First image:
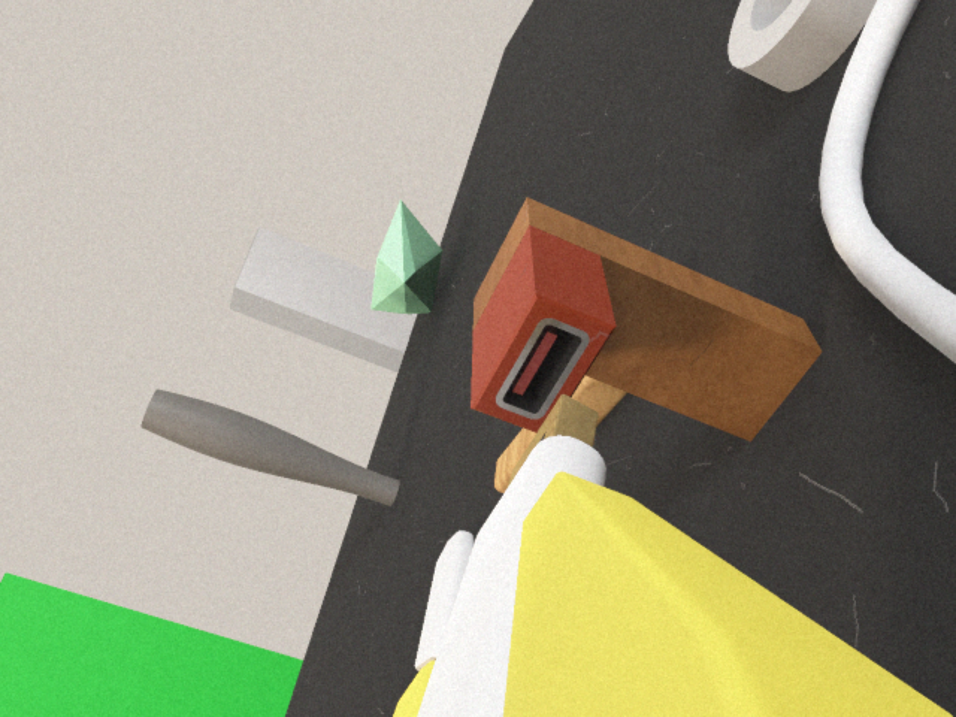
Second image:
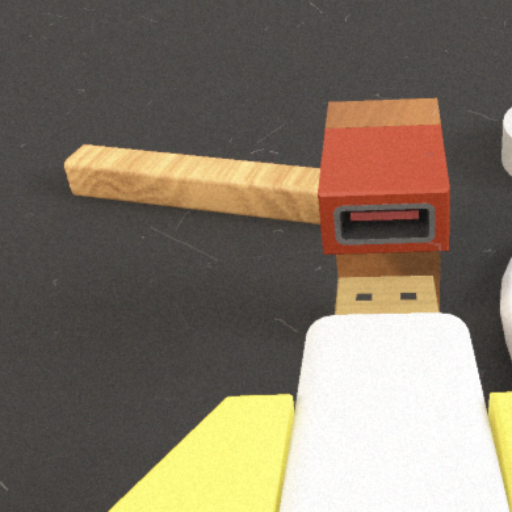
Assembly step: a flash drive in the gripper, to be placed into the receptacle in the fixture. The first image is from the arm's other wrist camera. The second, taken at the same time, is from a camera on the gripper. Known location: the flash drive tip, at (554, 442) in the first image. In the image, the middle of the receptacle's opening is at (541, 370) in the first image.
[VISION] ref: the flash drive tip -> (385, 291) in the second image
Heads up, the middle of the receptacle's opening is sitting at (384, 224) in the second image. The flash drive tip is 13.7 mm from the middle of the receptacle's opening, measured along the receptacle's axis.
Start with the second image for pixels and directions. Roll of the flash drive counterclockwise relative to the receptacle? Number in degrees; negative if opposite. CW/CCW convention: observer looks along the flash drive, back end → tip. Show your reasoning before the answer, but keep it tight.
Across its tip, its midline runs from (338, 292) to (433, 290)
Matched to the receptacle, that would run from (338, 293) to (433, 289)
So it's rolled about 1° clockwise
=> -1
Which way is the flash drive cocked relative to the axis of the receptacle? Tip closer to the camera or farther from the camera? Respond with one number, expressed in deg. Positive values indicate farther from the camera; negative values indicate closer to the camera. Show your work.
If it were straight, the flash drive would be seen about 40° from end-on
It's seen about 27° from end-on
Its back end leans 40 - 27 = 13° closer to the camera, so its tip points farther from the camera
=> 13
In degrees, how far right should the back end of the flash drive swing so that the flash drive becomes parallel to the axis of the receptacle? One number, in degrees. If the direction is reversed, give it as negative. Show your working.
Tip at (385, 291)
30 mm back along its center line: (391, 443)
If it were straight, that would be at (388, 495)
The difference has a component of 3.4 px right
At about 10.77 px/mm, that's 3.4 / 10.77 = 0.3 mm
Its back end leans asin(0.3 / 30) = 1° that way, so its tip points left
=> -1
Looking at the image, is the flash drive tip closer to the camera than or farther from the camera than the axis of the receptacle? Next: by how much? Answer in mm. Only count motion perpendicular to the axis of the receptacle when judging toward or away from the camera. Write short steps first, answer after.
The second image: tip at (385, 291), receptacle at (384, 224)
The first image: tip at (554, 442), receptacle at (541, 370)
Let g be the gap along the axis, d the offset away from the second image's camera, and s the offset to the right in the second image
s ≈ 0.0 mm
In the second image it looks 8.5 mm out along the axis: 0.57 g + 0.82 d = 8.5
In the first image it looks 0.7 mm across the axis (right is positive): 0.84 d + 0.54 s = 0.7
Solving: g = 13.7 mm, d = 0.8 mm
=> Farther, 0.8 mm
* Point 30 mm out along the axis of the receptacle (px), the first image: (556, 547)
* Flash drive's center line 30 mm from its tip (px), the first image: (507, 638)
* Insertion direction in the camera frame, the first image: [0.01, -0.55, 0.84]
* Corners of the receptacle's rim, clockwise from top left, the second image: (339, 211), (429, 208), (429, 237), (341, 240)
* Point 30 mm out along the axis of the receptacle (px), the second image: (386, 381)
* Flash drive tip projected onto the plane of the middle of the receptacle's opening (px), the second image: (385, 229)
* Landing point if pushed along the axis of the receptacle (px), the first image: (547, 372)
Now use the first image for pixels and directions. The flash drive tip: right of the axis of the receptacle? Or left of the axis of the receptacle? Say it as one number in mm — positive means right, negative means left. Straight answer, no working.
0.7
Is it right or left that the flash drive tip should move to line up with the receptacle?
Left
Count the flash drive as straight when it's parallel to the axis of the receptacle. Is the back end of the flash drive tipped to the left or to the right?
left
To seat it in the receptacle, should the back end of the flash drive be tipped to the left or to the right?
right
